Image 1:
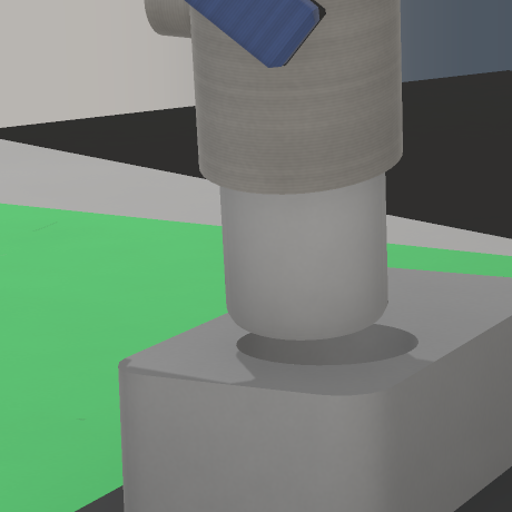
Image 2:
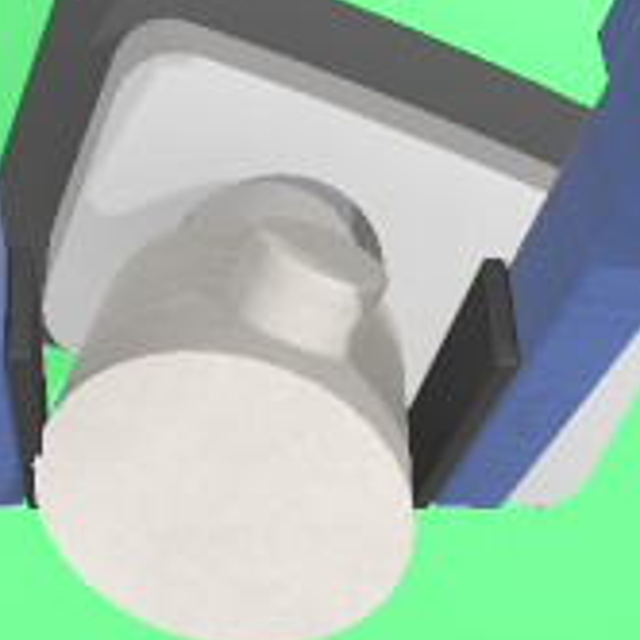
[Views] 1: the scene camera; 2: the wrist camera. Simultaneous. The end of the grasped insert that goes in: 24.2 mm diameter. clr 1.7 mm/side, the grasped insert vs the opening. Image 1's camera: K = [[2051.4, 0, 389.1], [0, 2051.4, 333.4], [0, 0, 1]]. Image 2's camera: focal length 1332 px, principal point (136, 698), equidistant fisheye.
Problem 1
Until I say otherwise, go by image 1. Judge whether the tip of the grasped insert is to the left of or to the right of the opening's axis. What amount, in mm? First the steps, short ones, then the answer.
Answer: Tip at (307, 309), opening at (327, 342)
Gap along the axis ≈ 5.6 mm
Pushed straight in, it lands at (308, 346)
Its miss has a component of 19.1 px to the left
Scale that way ≈ 6.65 px/mm
Offset = 19.1 / 6.65 = 2.9 mm
Final answer: left, 2.9 mm
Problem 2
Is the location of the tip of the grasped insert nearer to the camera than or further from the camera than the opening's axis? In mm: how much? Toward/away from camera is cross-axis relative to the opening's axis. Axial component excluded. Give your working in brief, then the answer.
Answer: Image 1: tip at (307, 309), opening at (327, 342)
Image 2: tip at (264, 271), opening at (277, 275)
Let g be the gap along the axis, d the offset away from image 1's camera, and s the offset to the right in image 1
s ≈ -2.9 mm
In image 1 it looks 4.9 mm out along the axis: 0.97 g + 0.24 d = 4.9
In image 2 it looks -1.4 mm across the axis (right is positive): 0.98 d - 0.22 s = -1.4
Solving: g = 5.6 mm, d = -2.1 mm
Final answer: nearer, 2.1 mm
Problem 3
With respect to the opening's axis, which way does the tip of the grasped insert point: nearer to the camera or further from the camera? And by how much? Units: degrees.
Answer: further, 9 degrees
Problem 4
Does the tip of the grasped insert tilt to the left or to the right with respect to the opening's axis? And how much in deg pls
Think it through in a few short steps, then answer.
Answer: Tip at (307, 309)
30 mm back along its center line: (300, 117)
If it were straight, that would be at (304, 109)
The difference has a component of 3.7 px to the left
At about 6.91 px/mm, that's 3.7 / 6.91 = 0.5 mm
Its back end leans asin(0.5 / 30) = 1° that way, so its tip points to the right
Final answer: right, 1 degree
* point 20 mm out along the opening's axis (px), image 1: (325, 211)
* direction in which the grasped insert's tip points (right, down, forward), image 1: [0.02, 0.92, 0.39]
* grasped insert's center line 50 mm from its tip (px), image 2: (231, 463)
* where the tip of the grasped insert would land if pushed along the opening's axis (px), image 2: (260, 256)
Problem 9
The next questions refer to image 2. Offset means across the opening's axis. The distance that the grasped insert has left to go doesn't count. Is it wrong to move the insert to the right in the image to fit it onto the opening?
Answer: No
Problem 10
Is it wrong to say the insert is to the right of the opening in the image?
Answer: Yes
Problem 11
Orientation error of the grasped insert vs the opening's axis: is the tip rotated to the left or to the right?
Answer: right
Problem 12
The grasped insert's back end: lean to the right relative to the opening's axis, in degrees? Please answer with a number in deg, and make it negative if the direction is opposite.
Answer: -9
